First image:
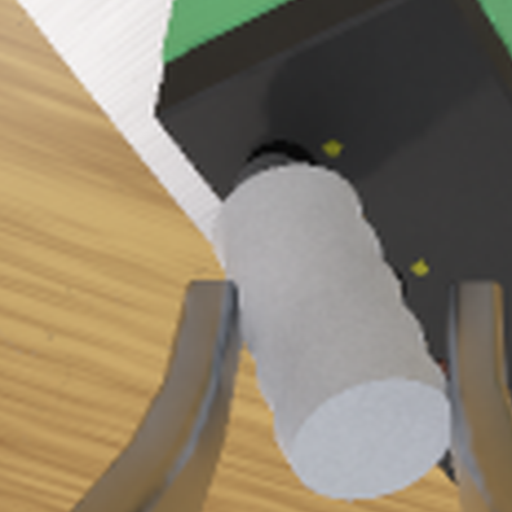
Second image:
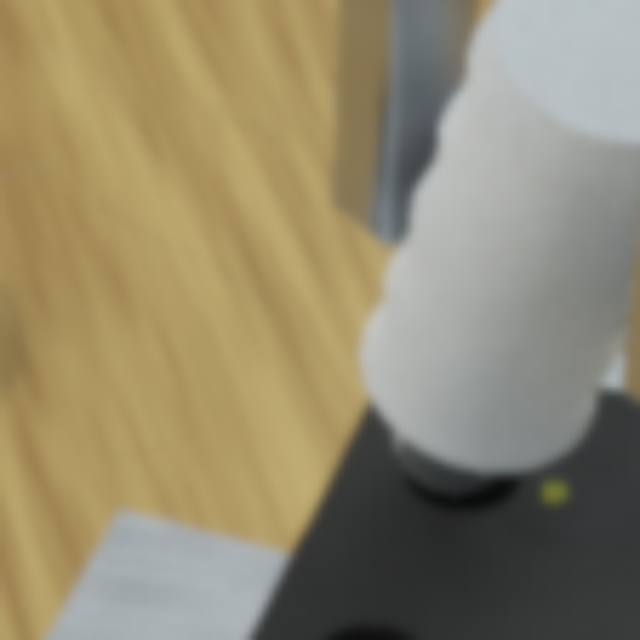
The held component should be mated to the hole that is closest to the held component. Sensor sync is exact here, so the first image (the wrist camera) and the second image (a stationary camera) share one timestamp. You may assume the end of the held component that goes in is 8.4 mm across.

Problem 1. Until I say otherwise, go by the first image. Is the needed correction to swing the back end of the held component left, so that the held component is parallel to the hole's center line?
yes
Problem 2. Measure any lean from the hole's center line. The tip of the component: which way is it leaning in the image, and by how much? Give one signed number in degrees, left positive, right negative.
15°
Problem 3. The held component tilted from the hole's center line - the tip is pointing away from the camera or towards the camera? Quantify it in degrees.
3° away
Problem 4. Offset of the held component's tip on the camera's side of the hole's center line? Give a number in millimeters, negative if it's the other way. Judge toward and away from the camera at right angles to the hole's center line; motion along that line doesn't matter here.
-1
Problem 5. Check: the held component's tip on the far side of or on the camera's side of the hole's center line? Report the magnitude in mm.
1 mm to the far side
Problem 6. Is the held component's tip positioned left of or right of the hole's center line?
left
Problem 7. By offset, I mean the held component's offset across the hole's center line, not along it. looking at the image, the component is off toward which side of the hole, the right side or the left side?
the left side
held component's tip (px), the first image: (269, 180)
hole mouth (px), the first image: (281, 170)
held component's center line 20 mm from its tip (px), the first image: (307, 279)
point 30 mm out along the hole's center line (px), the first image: (271, 334)
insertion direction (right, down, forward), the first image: [-0.10, -0.53, 0.84]
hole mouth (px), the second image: (463, 471)
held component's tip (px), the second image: (445, 450)
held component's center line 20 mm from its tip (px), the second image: (512, 292)
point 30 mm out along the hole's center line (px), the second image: (485, 167)
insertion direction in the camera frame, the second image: [-0.03, 0.72, 0.69]
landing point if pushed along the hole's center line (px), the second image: (444, 464)
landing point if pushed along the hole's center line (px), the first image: (269, 173)
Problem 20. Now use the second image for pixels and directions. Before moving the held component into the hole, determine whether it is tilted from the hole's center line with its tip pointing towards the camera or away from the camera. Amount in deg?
10° away
